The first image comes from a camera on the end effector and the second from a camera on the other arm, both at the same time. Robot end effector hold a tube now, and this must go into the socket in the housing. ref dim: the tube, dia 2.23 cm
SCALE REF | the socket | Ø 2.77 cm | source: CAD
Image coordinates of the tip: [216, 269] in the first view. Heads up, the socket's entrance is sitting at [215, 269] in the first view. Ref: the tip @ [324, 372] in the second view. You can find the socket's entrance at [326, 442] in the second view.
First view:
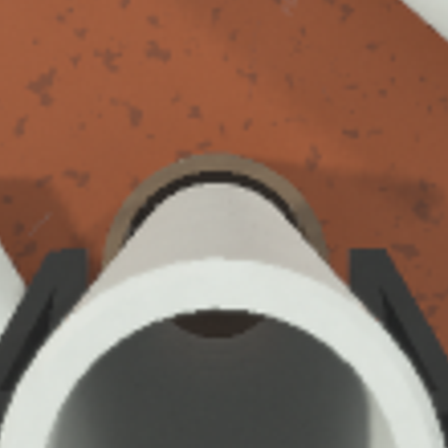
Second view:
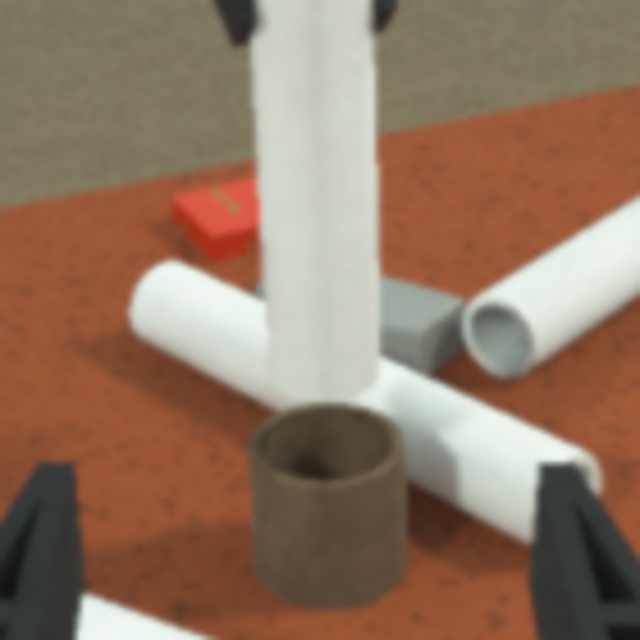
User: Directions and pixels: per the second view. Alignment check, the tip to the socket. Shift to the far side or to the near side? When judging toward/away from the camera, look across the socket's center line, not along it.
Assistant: Far side

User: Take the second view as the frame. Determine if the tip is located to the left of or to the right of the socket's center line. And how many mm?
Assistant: Right, 0.2 mm
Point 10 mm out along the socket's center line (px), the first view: [215, 275]
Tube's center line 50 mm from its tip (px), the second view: [315, 139]
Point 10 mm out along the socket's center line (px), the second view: [324, 400]
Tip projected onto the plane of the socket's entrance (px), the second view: [327, 446]
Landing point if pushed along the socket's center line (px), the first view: [216, 259]
